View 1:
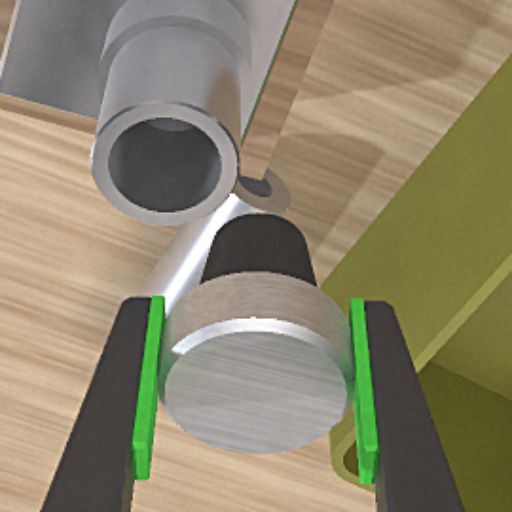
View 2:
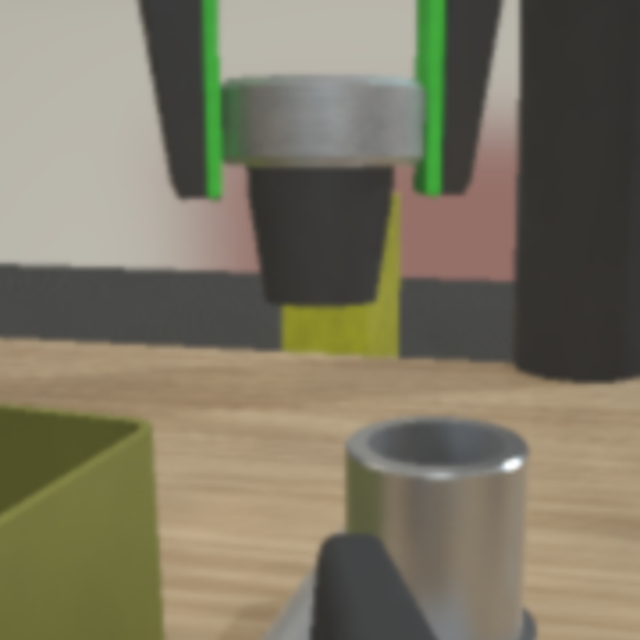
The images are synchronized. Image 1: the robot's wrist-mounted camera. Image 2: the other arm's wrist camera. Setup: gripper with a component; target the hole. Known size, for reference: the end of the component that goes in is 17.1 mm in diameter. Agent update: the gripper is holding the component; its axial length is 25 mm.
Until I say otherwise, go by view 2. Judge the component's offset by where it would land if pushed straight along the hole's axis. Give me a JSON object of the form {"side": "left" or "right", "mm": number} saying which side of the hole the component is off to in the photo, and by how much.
{"side": "left", "mm": 14.3}
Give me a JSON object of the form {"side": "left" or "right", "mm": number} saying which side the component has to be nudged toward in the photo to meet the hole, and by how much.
{"side": "right", "mm": 14.3}
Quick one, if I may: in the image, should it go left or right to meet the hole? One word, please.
right
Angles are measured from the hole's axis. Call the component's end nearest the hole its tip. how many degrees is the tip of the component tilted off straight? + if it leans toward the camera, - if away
+5°
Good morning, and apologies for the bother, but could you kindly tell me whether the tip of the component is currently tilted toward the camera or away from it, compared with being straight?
Toward
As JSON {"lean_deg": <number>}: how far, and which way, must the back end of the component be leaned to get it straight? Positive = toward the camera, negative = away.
{"lean_deg": 5}
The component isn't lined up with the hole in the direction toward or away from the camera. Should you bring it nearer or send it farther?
Farther
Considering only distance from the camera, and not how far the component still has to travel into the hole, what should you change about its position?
Move it farther from the camera
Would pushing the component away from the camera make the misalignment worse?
No
